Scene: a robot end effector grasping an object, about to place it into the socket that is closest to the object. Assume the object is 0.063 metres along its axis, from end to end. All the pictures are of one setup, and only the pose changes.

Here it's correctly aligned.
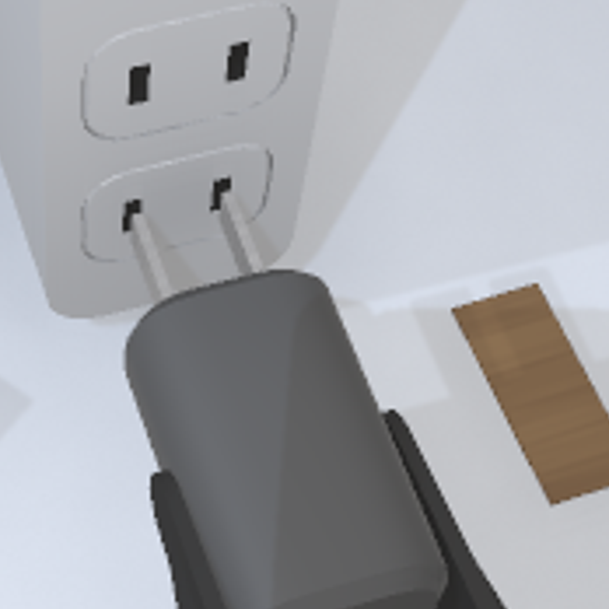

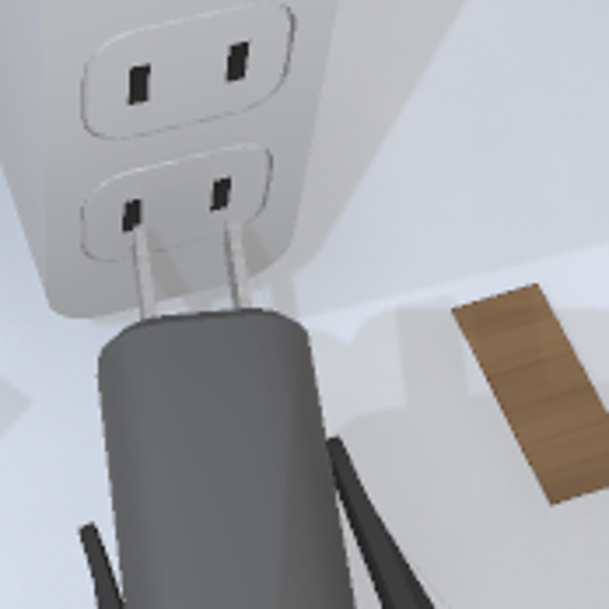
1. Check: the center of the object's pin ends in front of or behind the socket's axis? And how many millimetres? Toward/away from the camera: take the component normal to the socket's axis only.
Behind, 1.9 mm

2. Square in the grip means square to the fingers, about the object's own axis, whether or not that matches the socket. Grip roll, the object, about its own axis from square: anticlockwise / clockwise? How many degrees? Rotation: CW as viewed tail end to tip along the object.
Clockwise, 10.6 degrees

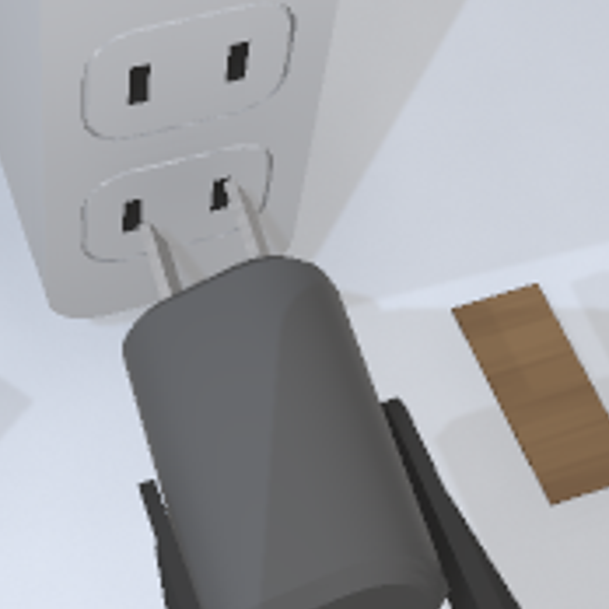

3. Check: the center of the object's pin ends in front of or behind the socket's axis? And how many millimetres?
In front, 4.6 mm

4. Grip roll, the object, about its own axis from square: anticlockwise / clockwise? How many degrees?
Anticlockwise, 17.7 degrees

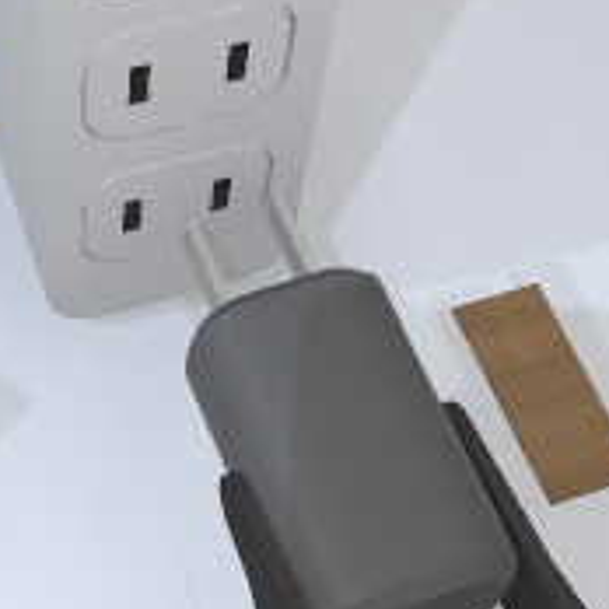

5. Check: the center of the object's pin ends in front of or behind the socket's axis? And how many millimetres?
Behind, 5.4 mm

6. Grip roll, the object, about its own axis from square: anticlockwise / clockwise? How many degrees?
0.0 degrees

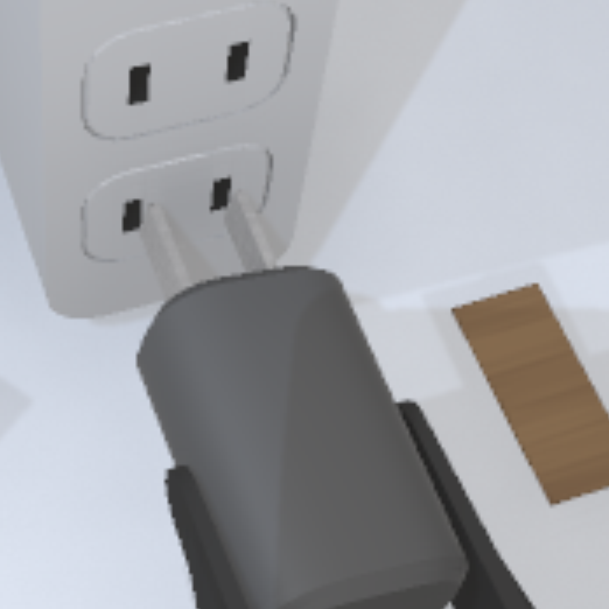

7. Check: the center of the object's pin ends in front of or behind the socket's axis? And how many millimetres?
Behind, 1.1 mm

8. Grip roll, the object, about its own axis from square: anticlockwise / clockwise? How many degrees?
Clockwise, 10.6 degrees

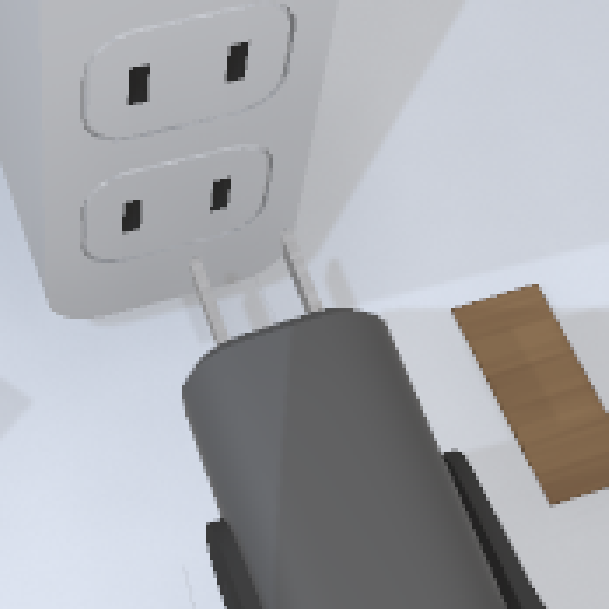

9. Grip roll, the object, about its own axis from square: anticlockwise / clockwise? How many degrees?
Anticlockwise, 6.2 degrees

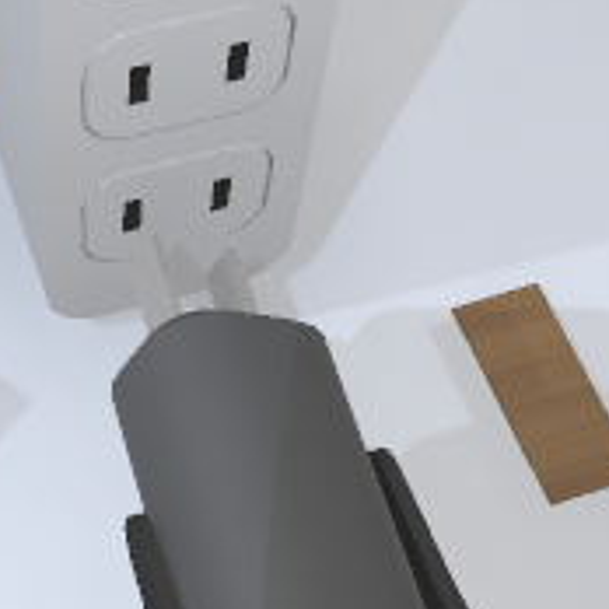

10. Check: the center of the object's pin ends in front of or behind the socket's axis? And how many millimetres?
Behind, 1.0 mm

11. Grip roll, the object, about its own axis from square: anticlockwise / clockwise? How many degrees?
Clockwise, 29.2 degrees

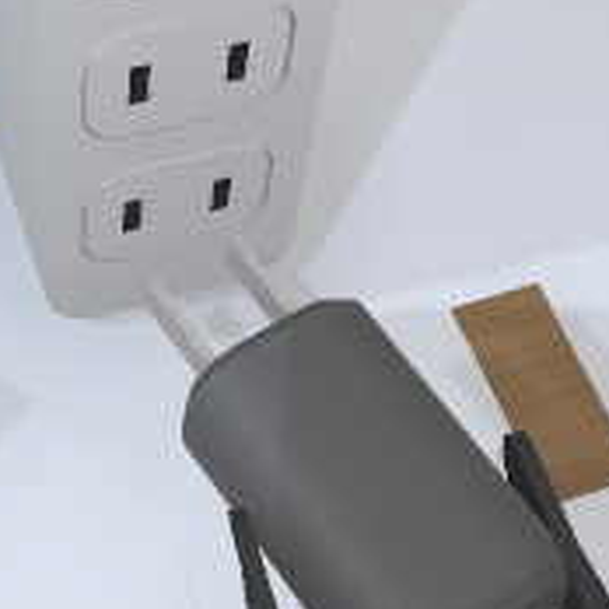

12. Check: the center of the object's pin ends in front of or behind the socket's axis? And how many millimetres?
In front, 2.5 mm

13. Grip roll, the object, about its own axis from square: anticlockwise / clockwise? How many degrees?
Clockwise, 6.6 degrees
